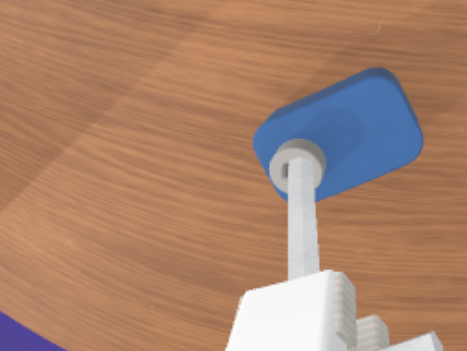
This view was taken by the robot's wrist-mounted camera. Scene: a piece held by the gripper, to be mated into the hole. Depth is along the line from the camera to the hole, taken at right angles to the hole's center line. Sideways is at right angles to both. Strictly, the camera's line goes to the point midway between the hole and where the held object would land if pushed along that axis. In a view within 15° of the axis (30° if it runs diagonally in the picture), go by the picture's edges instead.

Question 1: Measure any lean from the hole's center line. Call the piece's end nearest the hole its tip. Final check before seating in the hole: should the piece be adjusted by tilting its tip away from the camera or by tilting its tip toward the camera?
It should be adjusted by tilting its tip 13.3° away from the camera.
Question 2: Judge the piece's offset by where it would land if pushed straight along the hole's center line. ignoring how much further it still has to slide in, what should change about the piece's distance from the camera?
make it farther
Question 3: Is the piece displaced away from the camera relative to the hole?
No
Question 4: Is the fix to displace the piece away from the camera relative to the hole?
Yes
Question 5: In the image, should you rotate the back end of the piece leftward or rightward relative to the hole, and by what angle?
Leftward, 15.8°
